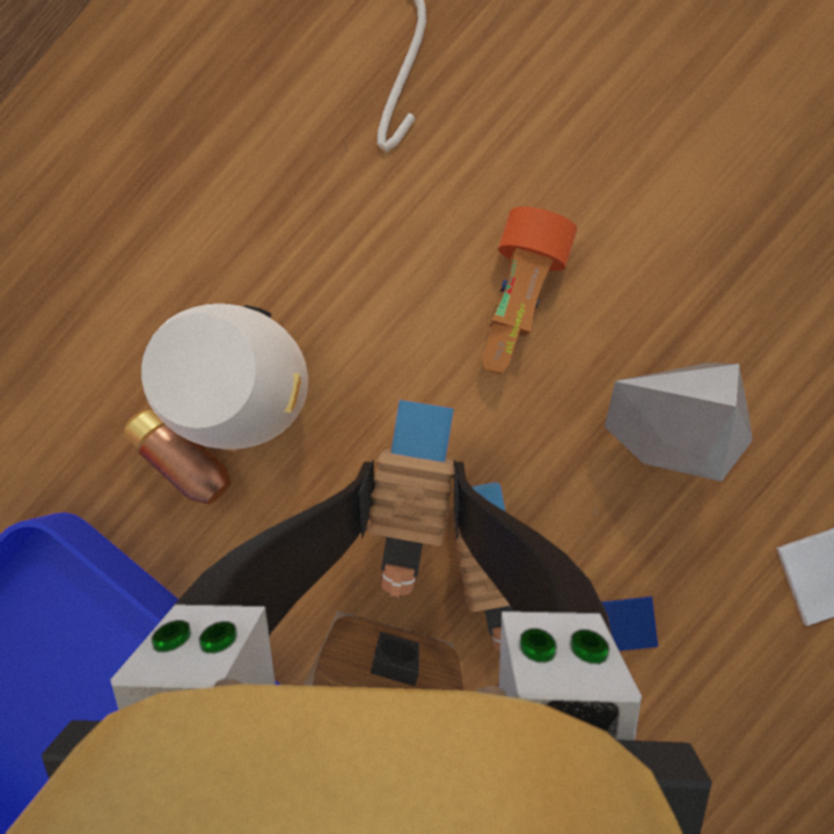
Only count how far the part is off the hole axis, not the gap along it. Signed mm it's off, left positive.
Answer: 6.9 mm
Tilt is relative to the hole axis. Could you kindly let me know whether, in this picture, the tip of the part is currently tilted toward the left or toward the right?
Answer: The tip is tilted toward the right.
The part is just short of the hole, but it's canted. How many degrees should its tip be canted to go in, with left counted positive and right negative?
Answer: +6°
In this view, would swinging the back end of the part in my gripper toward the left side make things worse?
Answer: Yes
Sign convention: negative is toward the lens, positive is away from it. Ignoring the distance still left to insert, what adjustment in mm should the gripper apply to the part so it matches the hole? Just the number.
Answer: -4.7
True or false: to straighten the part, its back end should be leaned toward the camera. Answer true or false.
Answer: false
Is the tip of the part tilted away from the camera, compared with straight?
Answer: Yes
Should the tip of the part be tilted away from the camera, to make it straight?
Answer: No
